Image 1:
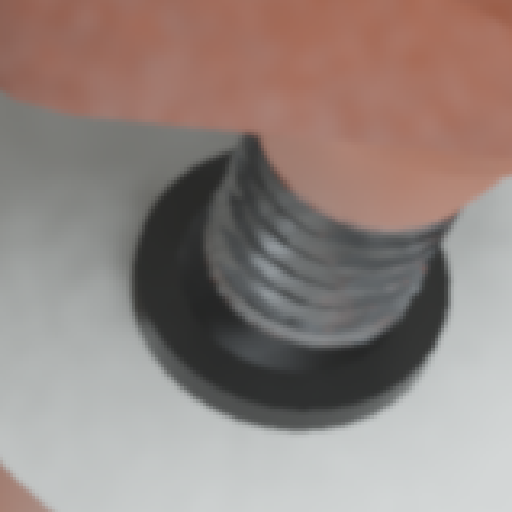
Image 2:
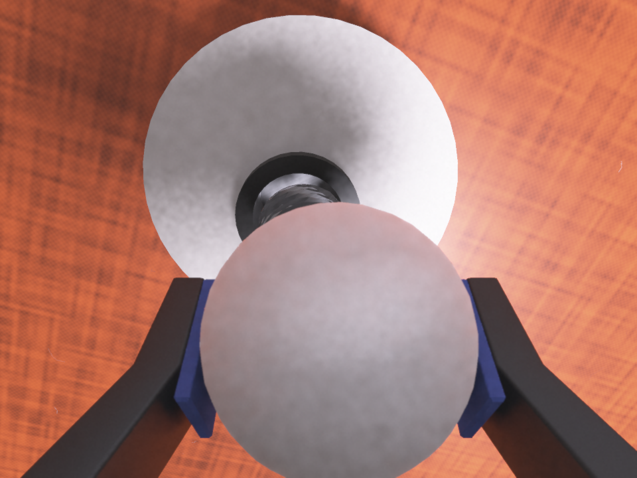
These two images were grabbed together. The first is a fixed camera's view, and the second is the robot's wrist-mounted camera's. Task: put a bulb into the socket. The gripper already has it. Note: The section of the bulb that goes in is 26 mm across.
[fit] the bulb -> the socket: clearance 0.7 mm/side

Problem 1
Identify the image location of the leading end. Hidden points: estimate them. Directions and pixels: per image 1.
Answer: (306, 258)

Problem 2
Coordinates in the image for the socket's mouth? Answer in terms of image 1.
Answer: (293, 272)

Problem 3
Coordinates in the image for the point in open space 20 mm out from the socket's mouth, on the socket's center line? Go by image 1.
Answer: (322, 176)

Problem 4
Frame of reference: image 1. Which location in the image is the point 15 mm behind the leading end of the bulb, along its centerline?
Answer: (343, 185)

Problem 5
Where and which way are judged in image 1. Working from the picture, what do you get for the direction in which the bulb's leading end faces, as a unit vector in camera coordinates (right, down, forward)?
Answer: [-0.13, 0.49, 0.86]

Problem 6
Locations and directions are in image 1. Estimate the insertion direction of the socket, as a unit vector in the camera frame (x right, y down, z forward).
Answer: [-0.02, 0.49, 0.87]

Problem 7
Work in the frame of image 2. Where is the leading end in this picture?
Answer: (301, 225)

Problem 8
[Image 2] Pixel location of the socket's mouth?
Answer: (298, 218)

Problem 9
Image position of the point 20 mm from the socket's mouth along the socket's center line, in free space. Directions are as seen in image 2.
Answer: (298, 244)

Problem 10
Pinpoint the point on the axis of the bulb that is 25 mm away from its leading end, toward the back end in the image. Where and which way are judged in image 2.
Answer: (313, 261)

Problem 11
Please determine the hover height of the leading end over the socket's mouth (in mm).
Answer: 4.4

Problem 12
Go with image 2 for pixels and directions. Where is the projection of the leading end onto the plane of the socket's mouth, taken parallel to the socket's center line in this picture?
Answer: (301, 220)

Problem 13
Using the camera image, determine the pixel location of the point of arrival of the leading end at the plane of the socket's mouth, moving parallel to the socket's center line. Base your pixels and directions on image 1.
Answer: (300, 278)

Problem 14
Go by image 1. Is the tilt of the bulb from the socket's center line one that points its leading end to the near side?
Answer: Yes

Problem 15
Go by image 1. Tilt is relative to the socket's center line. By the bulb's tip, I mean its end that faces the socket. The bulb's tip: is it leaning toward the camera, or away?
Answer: toward

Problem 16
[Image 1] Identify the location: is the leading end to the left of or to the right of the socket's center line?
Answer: Right

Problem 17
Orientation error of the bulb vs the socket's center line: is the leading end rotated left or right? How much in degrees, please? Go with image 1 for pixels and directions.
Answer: 6° left
